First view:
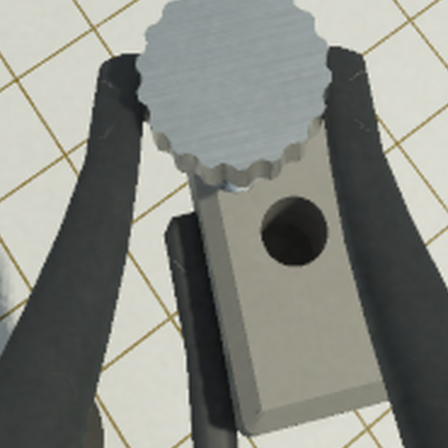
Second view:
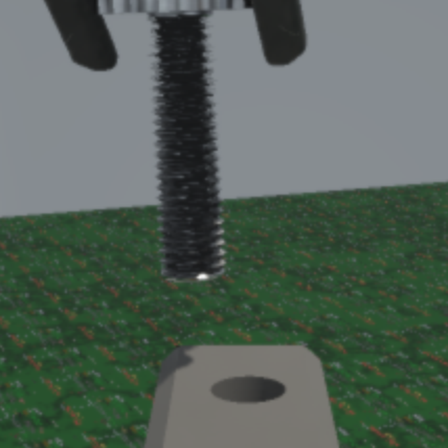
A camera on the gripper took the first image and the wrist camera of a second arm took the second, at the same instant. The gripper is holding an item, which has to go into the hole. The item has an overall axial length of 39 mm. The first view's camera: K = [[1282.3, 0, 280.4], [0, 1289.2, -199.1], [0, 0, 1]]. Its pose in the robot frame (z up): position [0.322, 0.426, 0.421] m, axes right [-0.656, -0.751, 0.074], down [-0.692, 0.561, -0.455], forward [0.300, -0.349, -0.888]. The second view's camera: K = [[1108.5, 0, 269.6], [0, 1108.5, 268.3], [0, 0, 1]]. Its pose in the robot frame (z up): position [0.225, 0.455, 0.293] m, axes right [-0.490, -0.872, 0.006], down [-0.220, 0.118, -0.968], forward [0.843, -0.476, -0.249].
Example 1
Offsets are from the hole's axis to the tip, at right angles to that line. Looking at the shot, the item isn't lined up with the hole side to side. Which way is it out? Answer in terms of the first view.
Left

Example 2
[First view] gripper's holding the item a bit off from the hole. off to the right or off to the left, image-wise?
to the left

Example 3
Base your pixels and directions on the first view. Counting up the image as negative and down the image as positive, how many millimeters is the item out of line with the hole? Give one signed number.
-6 mm

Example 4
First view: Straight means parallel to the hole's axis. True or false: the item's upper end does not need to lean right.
false

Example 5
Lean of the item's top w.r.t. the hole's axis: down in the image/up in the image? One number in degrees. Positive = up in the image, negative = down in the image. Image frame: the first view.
1.3

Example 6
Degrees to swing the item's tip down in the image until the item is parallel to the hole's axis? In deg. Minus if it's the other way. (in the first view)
-1.3
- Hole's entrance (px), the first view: (294, 231)
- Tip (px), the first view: (235, 161)
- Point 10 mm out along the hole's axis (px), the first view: (300, 218)
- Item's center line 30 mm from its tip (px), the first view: (234, 95)
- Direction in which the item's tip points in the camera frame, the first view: [-0.03, 0.47, 0.88]
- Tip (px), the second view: (193, 274)
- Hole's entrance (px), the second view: (248, 389)
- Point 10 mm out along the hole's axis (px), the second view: (248, 307)
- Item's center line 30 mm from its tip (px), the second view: (180, 21)
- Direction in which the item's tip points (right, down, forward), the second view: [0.04, 0.98, 0.22]
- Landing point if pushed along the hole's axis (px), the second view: (195, 366)
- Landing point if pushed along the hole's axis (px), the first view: (232, 180)

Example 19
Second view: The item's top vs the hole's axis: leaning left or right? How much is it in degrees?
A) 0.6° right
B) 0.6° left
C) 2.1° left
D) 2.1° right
C

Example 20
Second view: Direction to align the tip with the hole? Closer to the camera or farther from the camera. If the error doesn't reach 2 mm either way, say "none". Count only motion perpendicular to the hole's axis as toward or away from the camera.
Closer

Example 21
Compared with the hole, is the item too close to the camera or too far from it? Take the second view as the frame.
Too far
